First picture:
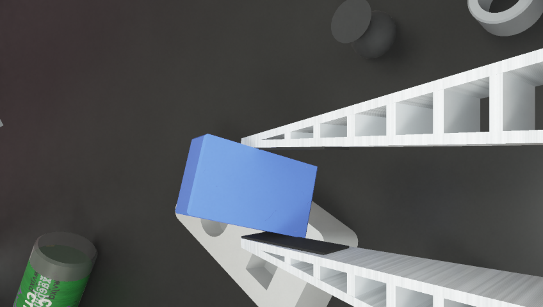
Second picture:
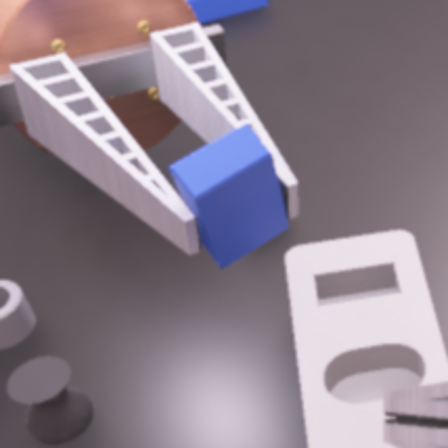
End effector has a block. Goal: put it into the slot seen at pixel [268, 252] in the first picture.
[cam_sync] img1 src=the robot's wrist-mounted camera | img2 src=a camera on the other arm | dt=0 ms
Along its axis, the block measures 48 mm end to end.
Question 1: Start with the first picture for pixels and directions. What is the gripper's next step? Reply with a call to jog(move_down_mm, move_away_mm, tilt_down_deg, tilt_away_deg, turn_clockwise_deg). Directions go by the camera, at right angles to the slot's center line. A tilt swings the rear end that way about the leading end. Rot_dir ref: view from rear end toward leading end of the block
jog(21.2, 33.8, 11, -18, 27)
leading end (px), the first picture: (302, 202)
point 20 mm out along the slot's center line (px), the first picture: (237, 255)
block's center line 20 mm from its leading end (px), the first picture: (258, 191)
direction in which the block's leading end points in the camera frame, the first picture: [0.85, 0.26, 0.45]
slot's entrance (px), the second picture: (356, 283)
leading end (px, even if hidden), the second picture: (244, 234)
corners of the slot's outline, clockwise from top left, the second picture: (313, 274), (394, 261), (401, 292), (318, 306)
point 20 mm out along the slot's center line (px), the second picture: (351, 241)
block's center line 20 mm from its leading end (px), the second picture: (235, 206)
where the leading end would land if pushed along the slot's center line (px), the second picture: (253, 268)
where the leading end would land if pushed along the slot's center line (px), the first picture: (326, 203)
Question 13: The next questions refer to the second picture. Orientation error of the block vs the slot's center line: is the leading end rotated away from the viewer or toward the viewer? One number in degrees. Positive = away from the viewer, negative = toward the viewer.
21
